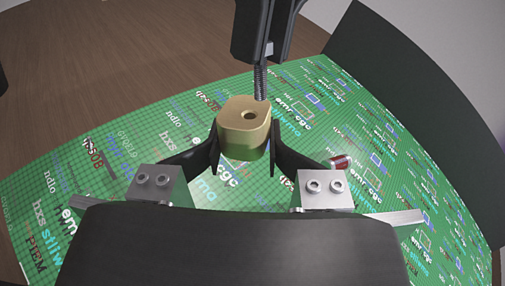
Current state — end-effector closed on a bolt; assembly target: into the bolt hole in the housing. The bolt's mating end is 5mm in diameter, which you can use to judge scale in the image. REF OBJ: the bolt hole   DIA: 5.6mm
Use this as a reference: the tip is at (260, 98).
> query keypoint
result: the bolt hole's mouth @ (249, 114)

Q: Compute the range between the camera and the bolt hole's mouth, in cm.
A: 9.7 cm
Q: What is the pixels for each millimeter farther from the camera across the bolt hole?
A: 1.3
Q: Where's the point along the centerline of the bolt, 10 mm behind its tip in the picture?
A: (260, 74)
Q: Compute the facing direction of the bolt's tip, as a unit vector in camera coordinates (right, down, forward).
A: [0.03, 0.76, 0.65]
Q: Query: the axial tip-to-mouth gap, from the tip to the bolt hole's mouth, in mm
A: 12.1 mm
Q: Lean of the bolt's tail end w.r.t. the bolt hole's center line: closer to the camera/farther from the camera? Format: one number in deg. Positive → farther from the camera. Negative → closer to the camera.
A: +4
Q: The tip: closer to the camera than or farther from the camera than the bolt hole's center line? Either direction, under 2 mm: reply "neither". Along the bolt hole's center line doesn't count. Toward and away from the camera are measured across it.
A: Closer
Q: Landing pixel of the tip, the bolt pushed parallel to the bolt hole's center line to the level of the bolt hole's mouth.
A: (260, 123)
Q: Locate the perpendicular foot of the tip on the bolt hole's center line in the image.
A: (248, 90)
